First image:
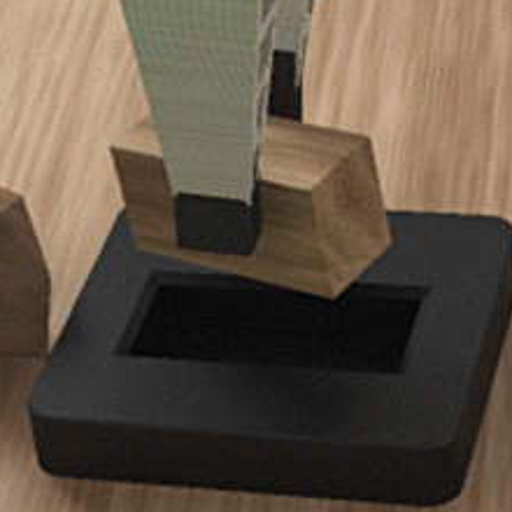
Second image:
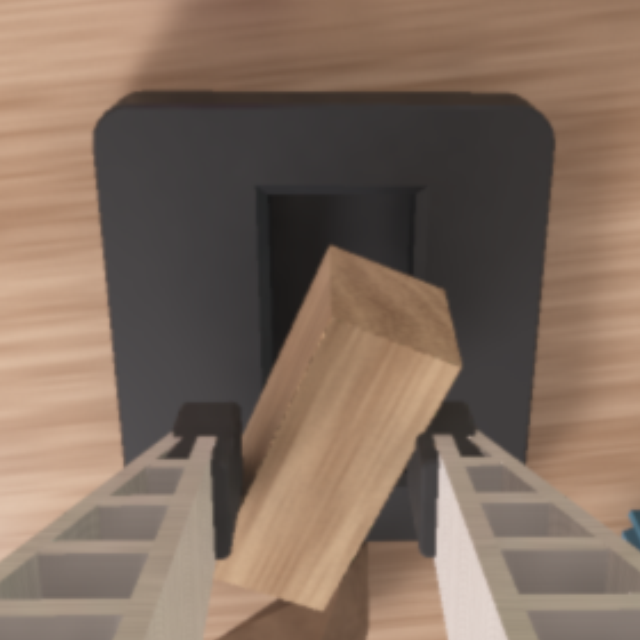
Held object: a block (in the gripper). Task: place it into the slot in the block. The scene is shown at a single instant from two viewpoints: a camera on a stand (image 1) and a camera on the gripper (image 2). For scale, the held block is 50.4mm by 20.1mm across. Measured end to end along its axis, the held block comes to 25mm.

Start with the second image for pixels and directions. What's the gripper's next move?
Tilt the block's back end 6° nearer to the camera, pivoting on its leading end. Twist it 23° anticlockwise, as seen from its back end. Move the block 3 mm to the right. Then slide it straight in.
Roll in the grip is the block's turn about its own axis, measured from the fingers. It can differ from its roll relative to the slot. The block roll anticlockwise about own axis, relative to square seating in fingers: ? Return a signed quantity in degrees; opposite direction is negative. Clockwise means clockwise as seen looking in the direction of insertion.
-23
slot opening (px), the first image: x=273, y=320
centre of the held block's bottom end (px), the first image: x=262, y=246
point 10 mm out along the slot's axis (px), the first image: x=269, y=280
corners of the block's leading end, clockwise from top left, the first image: x=137, y=249, x=195, y=198, x=392, y=243, x=333, y=299
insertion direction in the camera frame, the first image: [0.12, 0.77, 0.63]
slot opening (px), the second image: x=341, y=346
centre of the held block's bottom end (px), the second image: x=326, y=391
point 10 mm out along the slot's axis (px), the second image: x=342, y=368
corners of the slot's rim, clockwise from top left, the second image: x=267, y=196, x=417, y=197, x=407, y=477, x=274, y=478
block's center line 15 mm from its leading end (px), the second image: x=326, y=440
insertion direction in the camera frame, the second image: [-0.03, -0.41, 0.91]
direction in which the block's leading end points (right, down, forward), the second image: [-0.02, -0.50, 0.86]
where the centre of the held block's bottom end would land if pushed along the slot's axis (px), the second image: x=326, y=353
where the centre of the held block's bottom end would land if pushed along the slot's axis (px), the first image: x=269, y=312
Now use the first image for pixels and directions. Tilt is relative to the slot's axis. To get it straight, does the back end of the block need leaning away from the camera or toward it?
Toward the camera
